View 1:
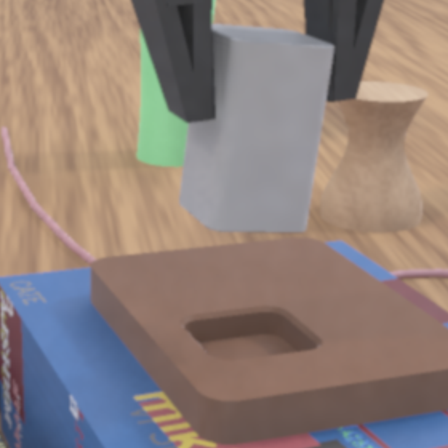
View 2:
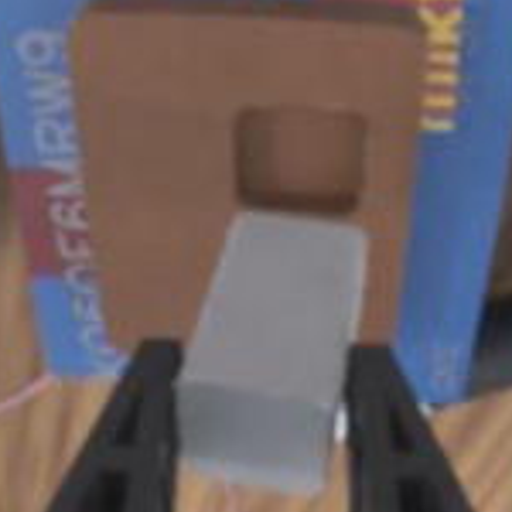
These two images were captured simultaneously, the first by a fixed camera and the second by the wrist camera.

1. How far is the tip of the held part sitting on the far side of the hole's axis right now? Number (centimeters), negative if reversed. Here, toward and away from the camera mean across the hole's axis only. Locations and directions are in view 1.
0.3

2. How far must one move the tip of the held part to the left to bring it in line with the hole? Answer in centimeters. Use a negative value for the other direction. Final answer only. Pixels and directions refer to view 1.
-0.2

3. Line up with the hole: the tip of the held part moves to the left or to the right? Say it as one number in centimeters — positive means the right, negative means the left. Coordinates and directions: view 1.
0.2

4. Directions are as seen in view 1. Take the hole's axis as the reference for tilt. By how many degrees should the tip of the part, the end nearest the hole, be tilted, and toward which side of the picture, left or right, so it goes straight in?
5.4° to the right

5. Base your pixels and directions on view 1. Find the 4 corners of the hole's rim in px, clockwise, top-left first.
(179, 318), (277, 305), (324, 346), (219, 360)

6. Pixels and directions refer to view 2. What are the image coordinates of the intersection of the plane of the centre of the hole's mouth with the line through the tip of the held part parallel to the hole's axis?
(307, 182)

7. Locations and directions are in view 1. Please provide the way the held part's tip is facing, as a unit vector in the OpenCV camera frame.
[-0.12, 0.94, 0.32]

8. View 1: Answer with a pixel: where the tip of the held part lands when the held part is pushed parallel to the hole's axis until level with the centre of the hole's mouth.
(237, 325)

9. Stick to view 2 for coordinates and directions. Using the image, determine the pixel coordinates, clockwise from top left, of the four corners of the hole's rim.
(236, 106), (370, 114), (361, 219), (238, 211)

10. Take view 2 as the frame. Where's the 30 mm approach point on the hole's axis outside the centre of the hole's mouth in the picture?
(286, 293)

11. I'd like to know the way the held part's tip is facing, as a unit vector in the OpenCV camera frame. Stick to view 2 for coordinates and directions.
[0.17, -0.72, 0.67]

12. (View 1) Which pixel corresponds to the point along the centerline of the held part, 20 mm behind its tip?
(256, 106)

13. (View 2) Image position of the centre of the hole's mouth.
(301, 164)

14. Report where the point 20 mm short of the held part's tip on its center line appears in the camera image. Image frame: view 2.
(271, 369)

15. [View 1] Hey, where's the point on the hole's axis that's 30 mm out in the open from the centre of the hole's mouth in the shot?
(256, 172)

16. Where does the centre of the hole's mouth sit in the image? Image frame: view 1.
(250, 331)

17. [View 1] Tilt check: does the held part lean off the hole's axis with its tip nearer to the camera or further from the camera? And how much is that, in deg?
2.5 deg nearer

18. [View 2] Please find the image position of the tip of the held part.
(298, 268)

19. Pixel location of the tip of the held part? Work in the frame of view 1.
(241, 217)
